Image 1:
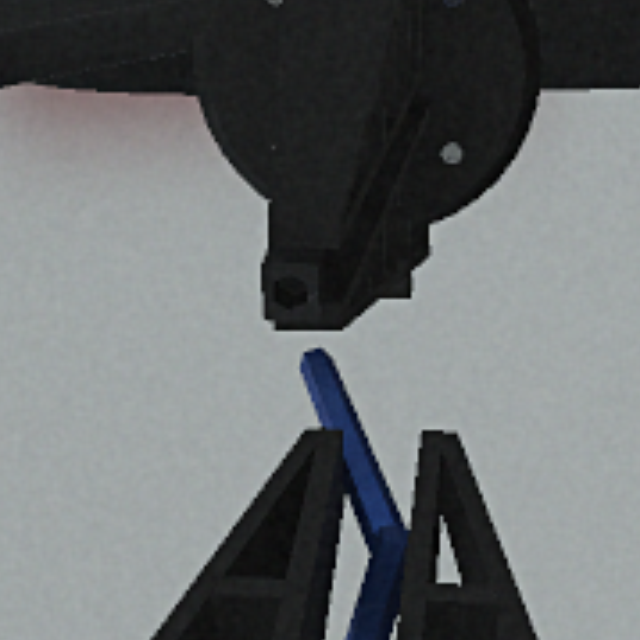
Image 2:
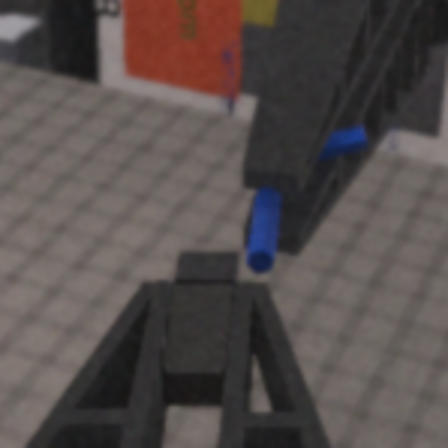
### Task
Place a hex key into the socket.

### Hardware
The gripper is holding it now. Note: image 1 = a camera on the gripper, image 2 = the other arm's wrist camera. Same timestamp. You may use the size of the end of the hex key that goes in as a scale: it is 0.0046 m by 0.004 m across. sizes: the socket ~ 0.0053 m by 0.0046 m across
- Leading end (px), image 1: (315, 361)
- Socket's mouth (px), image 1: (290, 292)
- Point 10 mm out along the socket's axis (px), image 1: (281, 320)
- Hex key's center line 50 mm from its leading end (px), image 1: (393, 553)
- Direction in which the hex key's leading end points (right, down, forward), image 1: [-0.27, -0.41, 0.87]
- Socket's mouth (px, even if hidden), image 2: (209, 272)
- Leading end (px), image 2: (260, 261)
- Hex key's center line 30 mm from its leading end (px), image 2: (268, 195)
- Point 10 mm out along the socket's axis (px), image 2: (215, 231)
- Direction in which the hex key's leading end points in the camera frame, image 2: [0.00, 0.35, -0.94]
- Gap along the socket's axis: 7.9 mm
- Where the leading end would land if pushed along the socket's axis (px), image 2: (257, 295)
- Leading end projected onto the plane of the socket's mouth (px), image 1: (321, 338)
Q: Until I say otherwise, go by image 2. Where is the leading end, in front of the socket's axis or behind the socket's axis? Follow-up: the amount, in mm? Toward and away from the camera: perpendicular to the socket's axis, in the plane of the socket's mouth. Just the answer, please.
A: Behind, 3.2 mm
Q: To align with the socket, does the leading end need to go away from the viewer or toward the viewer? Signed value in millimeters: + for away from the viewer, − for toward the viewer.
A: -3.2
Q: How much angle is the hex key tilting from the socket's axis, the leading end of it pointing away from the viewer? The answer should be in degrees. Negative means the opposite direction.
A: -15
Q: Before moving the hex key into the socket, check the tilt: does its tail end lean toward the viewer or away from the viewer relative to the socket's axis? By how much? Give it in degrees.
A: Away, 15°
